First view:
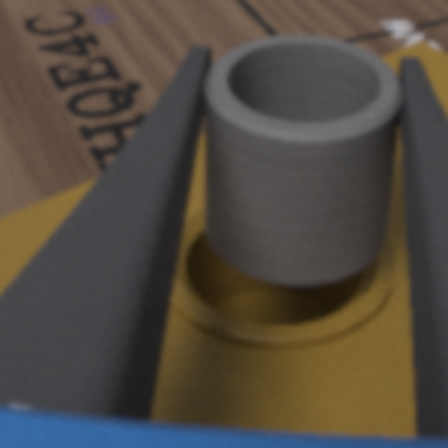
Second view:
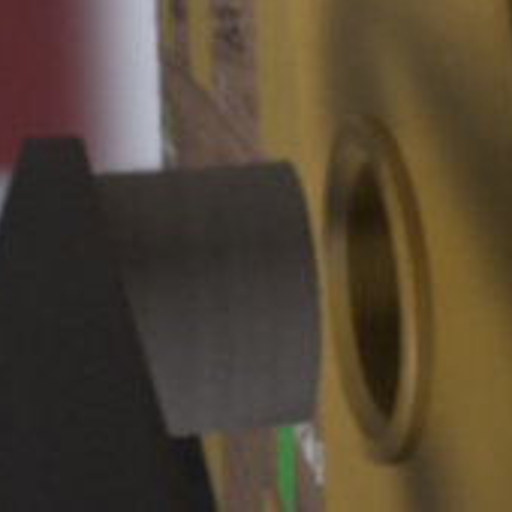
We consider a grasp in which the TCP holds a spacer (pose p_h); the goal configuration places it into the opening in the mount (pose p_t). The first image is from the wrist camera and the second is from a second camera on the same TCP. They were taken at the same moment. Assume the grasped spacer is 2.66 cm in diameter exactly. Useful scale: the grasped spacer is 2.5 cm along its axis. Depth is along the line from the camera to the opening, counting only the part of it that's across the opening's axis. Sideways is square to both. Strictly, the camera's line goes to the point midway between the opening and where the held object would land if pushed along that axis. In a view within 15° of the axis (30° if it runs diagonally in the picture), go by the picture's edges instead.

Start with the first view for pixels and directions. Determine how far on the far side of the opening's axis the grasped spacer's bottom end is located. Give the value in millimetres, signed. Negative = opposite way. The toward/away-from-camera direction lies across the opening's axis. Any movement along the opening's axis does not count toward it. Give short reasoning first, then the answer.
The first view: leading end at [296, 224], opening at [275, 254]
The second view: leading end at [293, 291], opening at [359, 292]
Let g be the gap along the axis, d the offset away from the first view's camera, and s the offset to the right in the first view
s ≈ 2.8 mm
In the first view it looks 4.5 mm out along the axis: 0.76 g + 0.65 d - 0.01 s = 4.5
In the second view it looks -0.9 mm across the axis (down is positive): -0.72 d - 0.69 s = -0.9
Solving: g = 7.2 mm, d = -1.4 mm
Answer: -1.4
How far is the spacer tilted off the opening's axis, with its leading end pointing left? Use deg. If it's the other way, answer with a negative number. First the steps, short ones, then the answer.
Leading end at [296, 224]
20 mm back along its center line: [302, 109]
If it were straight, that would be at [302, 109]
The difference has a component of 0.1 px left
At about 7.38 px/mm, that's 0.1 / 7.38 = 0.0 mm
Its tail end leans asin(0.0 / 20) = 0° that way
Answer: 0
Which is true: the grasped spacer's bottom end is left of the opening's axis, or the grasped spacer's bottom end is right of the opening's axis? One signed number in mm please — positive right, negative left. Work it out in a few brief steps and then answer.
Leading end at [296, 224], opening at [275, 254]
Gap along the axis ≈ 7.1 mm
Pushed straight in, it lands at [293, 261]
Its miss has a component of 18.8 px right
Scale that way ≈ 6.67 px/mm
Offset = 18.8 / 6.67 = 2.8 mm
Answer: 2.8
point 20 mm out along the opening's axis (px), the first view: [280, 145]
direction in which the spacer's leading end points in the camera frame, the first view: [-0.03, 0.89, 0.45]
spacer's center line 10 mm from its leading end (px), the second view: [189, 300]
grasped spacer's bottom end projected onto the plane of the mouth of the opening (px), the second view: [365, 282]
